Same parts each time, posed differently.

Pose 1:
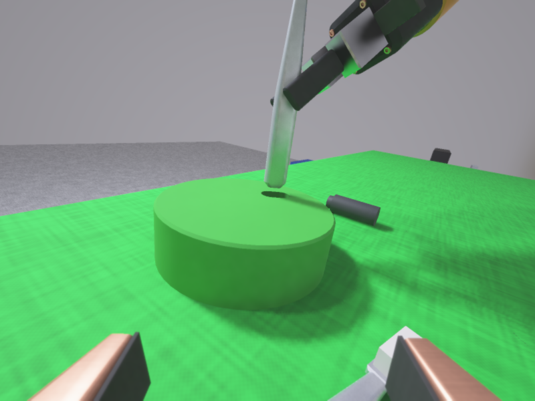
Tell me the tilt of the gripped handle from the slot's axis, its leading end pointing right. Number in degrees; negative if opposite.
0
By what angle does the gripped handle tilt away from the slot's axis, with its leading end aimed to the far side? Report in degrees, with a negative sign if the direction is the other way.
0
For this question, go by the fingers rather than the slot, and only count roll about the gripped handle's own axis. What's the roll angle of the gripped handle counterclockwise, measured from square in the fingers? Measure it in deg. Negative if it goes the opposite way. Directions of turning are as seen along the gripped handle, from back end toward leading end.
-13
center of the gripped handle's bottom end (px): (274, 187)

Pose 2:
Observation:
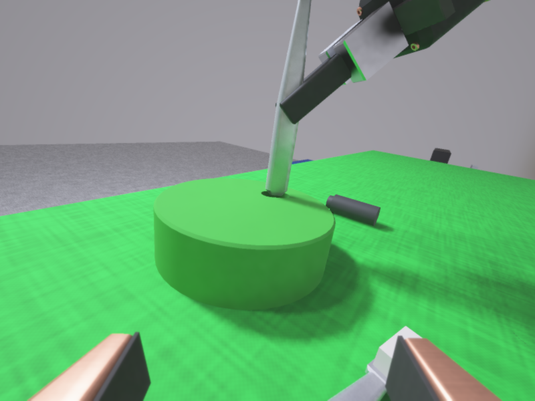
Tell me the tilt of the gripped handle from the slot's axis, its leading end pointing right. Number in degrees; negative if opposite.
0
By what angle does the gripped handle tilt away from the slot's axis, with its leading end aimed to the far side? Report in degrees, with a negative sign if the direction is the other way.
0
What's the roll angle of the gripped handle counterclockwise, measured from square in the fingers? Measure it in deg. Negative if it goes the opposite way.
0
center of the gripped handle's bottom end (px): (275, 194)

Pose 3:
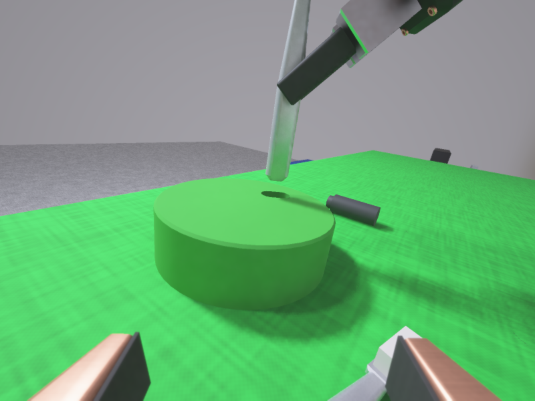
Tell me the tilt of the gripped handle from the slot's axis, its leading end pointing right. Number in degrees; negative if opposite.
0
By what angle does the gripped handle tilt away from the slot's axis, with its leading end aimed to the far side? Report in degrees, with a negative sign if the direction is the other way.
0
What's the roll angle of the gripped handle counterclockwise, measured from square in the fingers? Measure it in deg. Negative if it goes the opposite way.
14
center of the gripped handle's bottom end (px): (276, 180)

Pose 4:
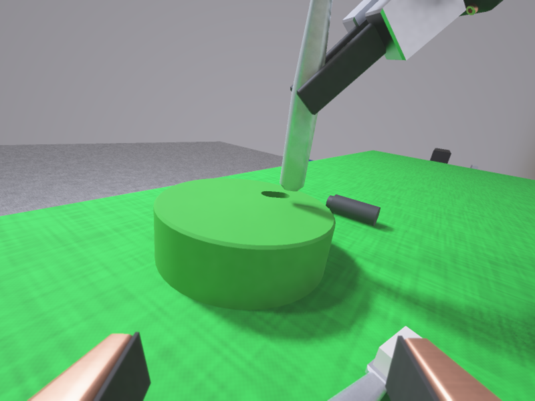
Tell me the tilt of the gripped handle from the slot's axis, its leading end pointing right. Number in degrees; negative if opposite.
1
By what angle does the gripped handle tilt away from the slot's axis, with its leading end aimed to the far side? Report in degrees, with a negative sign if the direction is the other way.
11
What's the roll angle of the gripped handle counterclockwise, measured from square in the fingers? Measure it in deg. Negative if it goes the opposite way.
-13
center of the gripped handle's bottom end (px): (290, 189)

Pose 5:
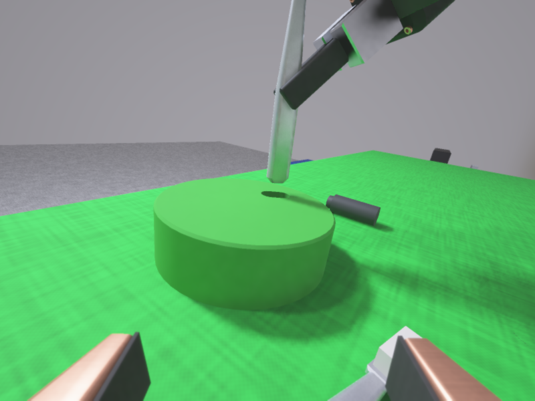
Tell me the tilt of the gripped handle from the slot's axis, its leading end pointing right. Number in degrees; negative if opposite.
2
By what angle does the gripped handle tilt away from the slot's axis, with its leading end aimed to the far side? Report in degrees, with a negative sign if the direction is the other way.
-1
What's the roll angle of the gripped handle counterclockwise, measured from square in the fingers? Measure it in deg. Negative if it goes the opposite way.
0
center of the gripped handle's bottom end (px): (276, 182)

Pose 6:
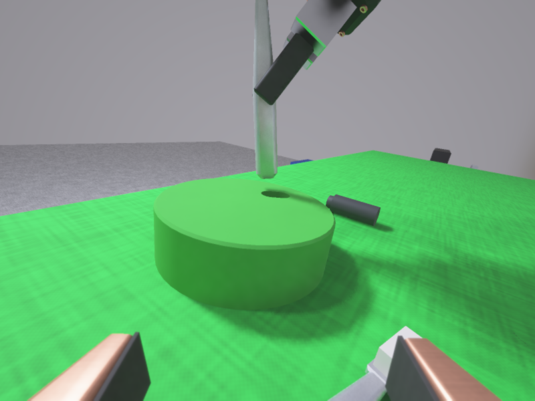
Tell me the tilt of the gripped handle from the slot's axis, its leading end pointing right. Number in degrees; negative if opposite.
9
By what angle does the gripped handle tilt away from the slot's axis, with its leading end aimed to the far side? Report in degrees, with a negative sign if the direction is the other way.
-4
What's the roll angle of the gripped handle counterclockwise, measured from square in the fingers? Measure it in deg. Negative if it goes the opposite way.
0
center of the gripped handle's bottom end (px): (267, 178)

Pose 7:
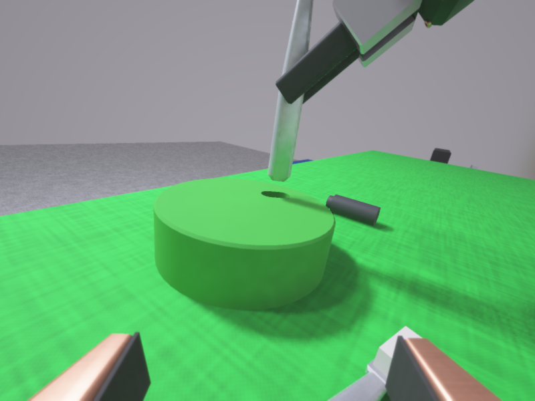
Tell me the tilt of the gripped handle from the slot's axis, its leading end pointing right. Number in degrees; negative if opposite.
0
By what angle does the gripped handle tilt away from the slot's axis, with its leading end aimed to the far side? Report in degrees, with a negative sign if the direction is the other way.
0
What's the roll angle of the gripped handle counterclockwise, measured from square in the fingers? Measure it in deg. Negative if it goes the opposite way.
31
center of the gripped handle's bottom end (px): (278, 180)

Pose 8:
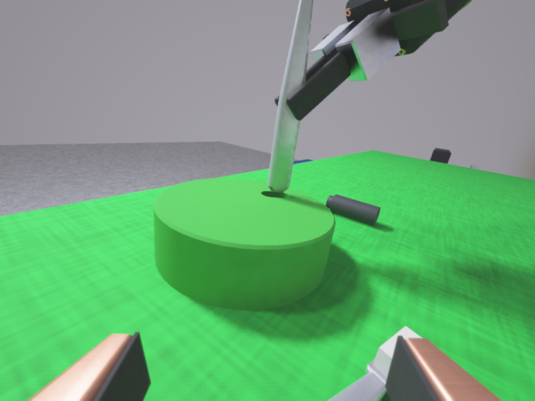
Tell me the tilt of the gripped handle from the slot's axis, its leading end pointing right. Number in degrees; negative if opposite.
0
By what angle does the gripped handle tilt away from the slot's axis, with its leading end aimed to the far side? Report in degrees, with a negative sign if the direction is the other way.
0
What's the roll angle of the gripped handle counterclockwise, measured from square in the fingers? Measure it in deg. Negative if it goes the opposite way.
-15
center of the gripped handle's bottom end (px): (277, 190)
